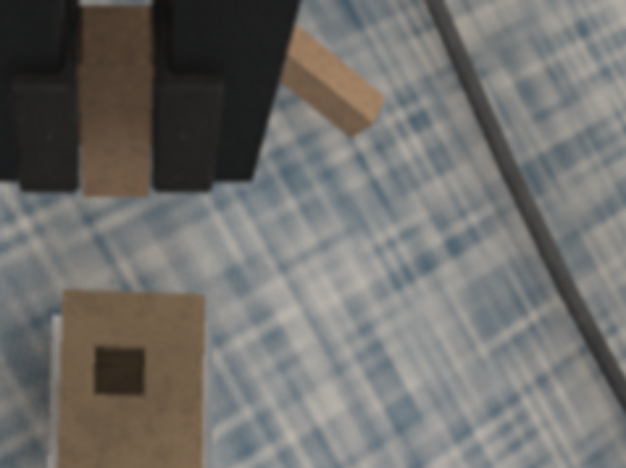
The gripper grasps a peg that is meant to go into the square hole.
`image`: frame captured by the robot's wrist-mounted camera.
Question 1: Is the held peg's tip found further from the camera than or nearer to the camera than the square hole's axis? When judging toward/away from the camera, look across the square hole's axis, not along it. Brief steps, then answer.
Leading end at (115, 171), square hole at (118, 370)
Gap along the axis ≈ 73.8 mm
Pushed straight in, it lands at (97, 388)
Its miss has a component of 19.5 px nearer to the camera
Scale that way ≈ 5.87 px/mm
Offset = 19.5 / 5.87 = 3.3 mm
=> Nearer
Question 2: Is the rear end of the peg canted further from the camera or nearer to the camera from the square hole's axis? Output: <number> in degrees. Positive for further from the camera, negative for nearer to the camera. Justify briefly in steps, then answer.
If it were straight, the peg would be seen about 28° from end-on
It's seen about 32° from end-on
Its rear end leans 32 - 28 = 4° further from the camera, so its leading end points nearer to the camera
=> 4
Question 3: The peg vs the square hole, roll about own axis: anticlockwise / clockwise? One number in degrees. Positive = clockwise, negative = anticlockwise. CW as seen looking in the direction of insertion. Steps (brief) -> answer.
Across its leading end, its midline runs from (87, 171) to (144, 171)
Matched to the square hole, that would run from (87, 170) to (144, 171)
So it's rolled about 1° anticlockwise
=> -1
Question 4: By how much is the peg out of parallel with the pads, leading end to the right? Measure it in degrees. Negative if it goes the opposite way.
0
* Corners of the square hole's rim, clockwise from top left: (94, 346), (144, 348), (143, 395), (93, 393)
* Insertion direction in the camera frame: [-0.04, 0.25, 0.97]
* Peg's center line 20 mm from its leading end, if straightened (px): (123, 77)
